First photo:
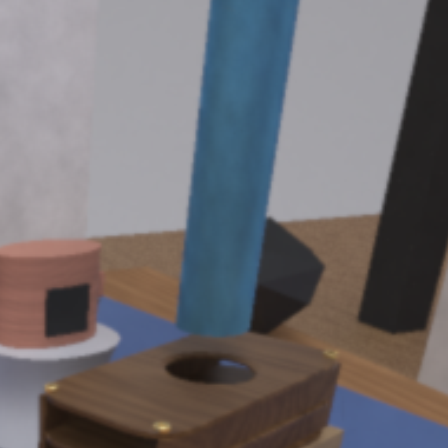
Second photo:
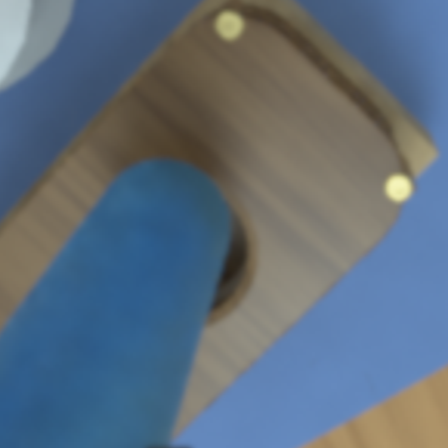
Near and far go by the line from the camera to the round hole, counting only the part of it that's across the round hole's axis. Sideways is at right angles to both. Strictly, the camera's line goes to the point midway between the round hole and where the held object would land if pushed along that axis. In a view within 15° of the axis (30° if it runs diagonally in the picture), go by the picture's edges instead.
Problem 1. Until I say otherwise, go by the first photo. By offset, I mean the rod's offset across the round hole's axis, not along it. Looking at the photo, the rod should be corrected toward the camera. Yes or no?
Yes

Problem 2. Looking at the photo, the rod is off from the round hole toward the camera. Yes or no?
No

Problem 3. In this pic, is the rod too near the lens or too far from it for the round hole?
Too far

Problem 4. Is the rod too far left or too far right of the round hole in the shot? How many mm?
Left, 1.3 mm

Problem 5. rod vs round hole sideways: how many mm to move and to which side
1.3 mm, right
